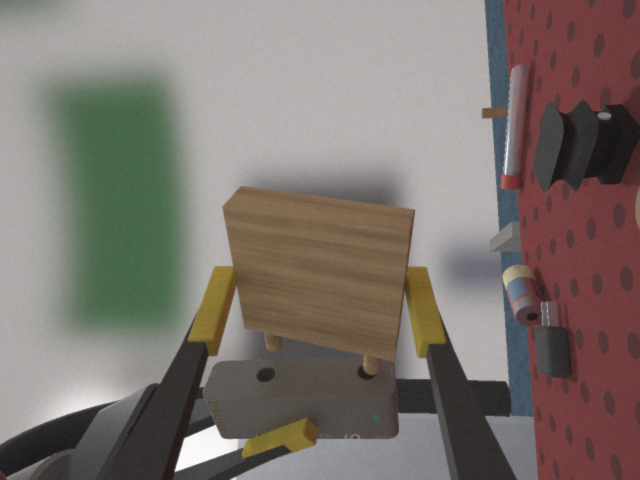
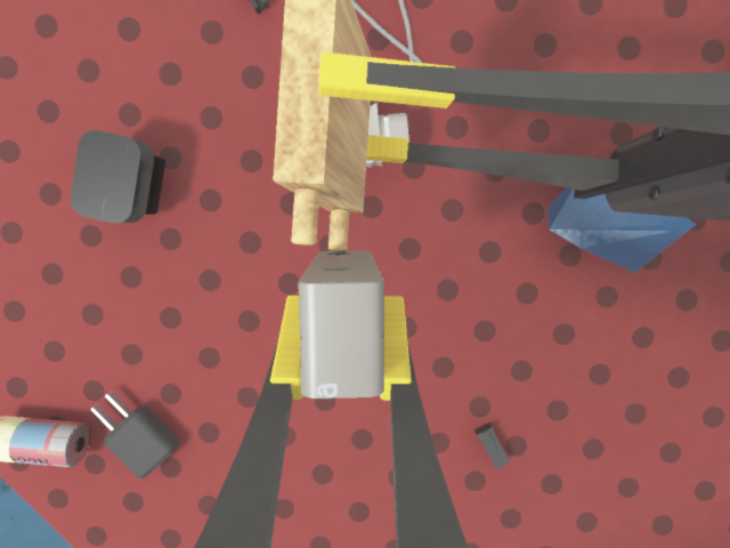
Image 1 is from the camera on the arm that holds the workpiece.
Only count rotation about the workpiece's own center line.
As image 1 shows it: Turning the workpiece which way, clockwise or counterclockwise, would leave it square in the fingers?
counterclockwise
